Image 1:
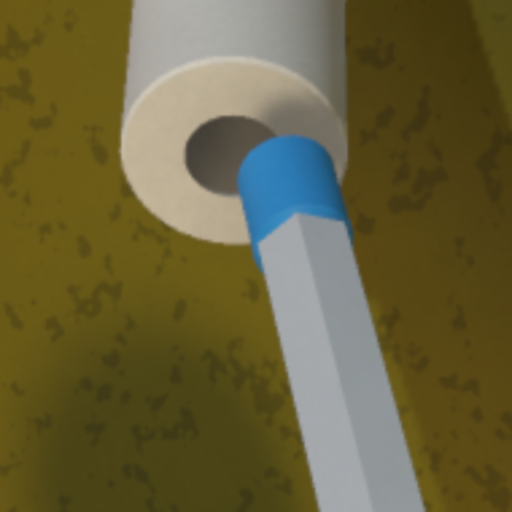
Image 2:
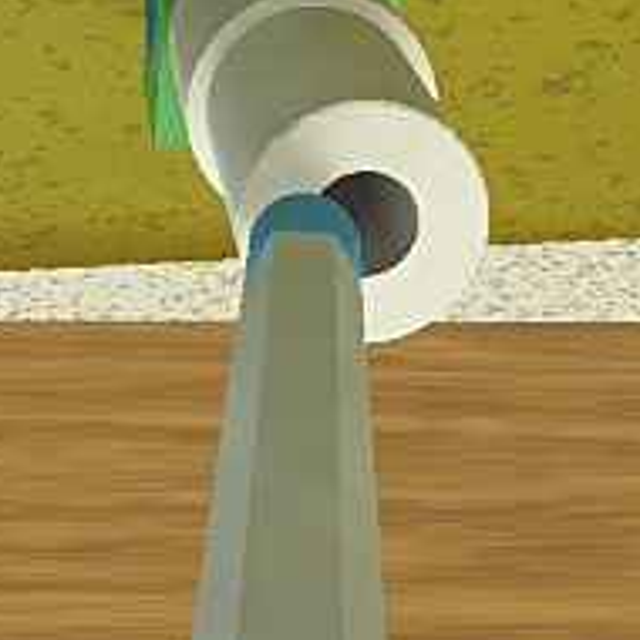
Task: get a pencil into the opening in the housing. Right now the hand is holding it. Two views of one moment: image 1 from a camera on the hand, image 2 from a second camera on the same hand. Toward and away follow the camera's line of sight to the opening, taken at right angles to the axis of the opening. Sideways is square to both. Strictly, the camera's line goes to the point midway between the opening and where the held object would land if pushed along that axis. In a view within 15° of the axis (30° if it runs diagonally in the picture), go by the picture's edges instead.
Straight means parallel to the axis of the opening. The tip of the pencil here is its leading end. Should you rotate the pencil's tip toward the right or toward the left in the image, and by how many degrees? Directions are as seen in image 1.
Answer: Toward the right, 9.5°

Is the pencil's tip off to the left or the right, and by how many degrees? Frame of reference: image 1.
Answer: The left, 9.5°

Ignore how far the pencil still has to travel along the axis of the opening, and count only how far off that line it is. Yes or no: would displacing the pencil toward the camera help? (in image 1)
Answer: No

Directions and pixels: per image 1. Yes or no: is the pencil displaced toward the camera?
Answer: Yes

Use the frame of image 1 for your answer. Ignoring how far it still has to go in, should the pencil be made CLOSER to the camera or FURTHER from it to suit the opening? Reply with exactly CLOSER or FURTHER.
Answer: FURTHER

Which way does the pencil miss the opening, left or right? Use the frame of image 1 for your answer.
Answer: right
